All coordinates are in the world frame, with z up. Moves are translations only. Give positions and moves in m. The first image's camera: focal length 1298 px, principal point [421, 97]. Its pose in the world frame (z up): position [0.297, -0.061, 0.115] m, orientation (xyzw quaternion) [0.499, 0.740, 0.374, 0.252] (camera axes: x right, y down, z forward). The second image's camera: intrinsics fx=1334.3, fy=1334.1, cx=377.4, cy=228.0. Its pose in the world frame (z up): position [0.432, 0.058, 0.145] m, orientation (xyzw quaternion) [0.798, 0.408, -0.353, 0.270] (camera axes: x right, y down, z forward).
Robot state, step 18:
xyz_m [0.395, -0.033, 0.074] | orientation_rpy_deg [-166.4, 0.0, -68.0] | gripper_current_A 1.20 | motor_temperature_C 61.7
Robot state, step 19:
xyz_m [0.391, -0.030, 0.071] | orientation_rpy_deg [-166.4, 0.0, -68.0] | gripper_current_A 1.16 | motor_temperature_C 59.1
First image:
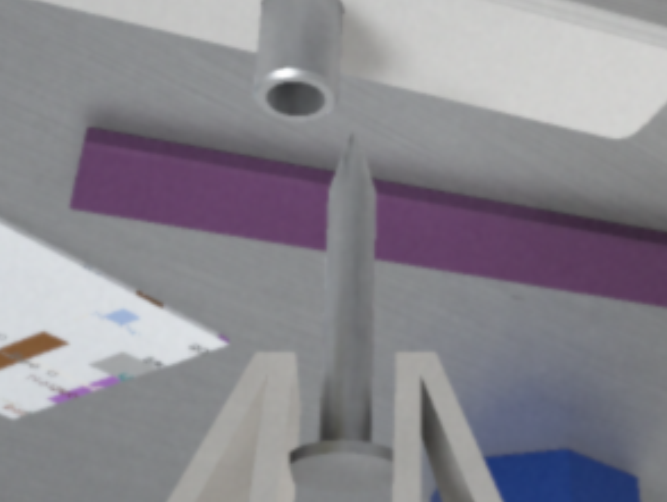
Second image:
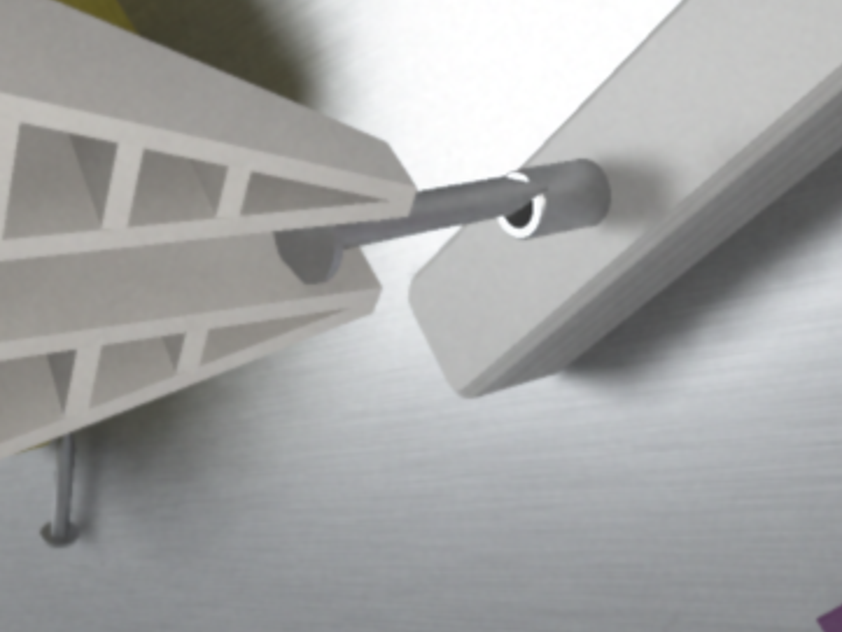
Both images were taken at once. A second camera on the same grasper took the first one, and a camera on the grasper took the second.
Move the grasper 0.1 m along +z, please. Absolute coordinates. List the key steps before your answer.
Now at [0.391, -0.030, 0.071]
Move by [0.000, 0.000, 0.100]
x: 0.391 + 0.000 = 0.391
y: -0.030 + 0.000 = -0.030
z: 0.071 + 0.100 = 0.171
Answer: [0.391, -0.030, 0.171]

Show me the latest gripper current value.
1.16 A
